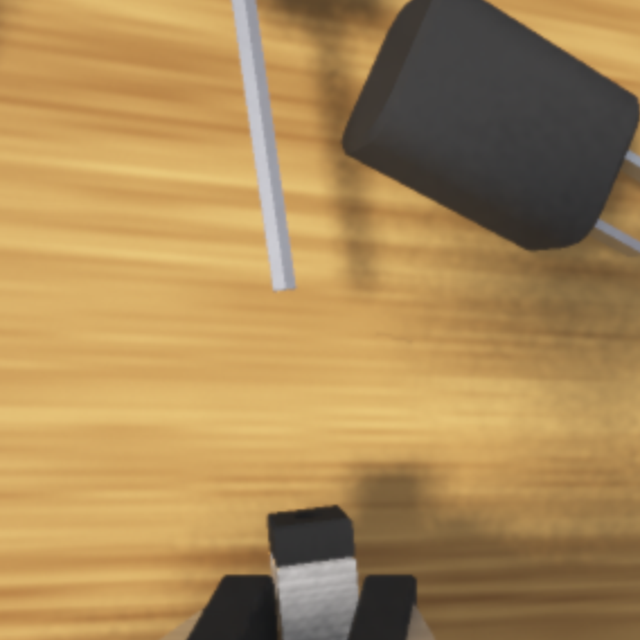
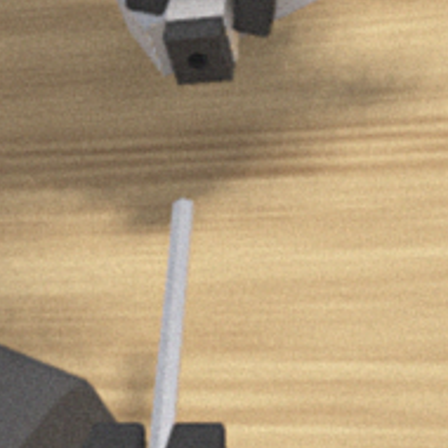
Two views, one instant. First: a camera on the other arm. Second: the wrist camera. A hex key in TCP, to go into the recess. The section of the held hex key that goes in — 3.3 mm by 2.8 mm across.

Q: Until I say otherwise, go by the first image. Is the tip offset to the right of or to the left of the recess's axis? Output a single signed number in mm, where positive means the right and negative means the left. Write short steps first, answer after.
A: Tip at (284, 290), recess at (308, 515)
Gap along the axis ≈ 28.7 mm
Pushed straight in, it lands at (303, 509)
Its miss has a component of 4.6 px to the left
Scale that way ≈ 7.9 px/mm
Offset = 4.6 / 7.9 = 0.6 mm
So: -0.6
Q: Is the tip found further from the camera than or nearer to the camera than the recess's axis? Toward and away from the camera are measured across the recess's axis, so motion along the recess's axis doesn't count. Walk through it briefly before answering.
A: The first image: tip at (284, 290), recess at (308, 515)
The second image: tip at (184, 205), recess at (198, 61)
Let g be the gap along the axis, d the offset away from the first image's camera, and s the offset to the right in the first image
s ≈ -0.6 mm
In the first image it looks 28.9 mm out along the axis: 0.98 g + 0.19 d = 28.9
In the second image it looks 21.3 mm out along the axis: 0.65 g + 0.74 d + 0.2 s = 21.3
Solving: g = 28.8 mm, d = 3.7 mm
So: further
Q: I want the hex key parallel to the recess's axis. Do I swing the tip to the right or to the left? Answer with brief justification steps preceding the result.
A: Tip at (284, 290)
30 mm back along its center line: (250, 50)
If it were straight, that would be at (264, 50)
The difference has a component of 13.9 px to the left
At about 8.18 px/mm, that's 13.9 / 8.18 = 1.7 mm
Its back end leans asin(1.7 / 30) = 3° that way, so its tip points to the right
So: left
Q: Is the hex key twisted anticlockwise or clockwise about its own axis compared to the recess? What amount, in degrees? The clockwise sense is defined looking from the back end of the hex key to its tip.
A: Unclear from this view: somewhere between 20° clockwise and 14° anticlockwise. A closer look or another angle would help.
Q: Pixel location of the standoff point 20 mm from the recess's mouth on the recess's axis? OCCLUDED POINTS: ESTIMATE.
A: (295, 358)
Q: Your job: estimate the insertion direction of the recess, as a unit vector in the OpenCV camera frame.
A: [0.06, 0.99, 0.10]
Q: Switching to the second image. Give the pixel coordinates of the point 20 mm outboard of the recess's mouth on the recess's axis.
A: (183, 145)
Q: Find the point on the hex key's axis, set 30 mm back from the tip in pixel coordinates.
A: (169, 369)
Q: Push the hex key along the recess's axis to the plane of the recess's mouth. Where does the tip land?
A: (204, 80)
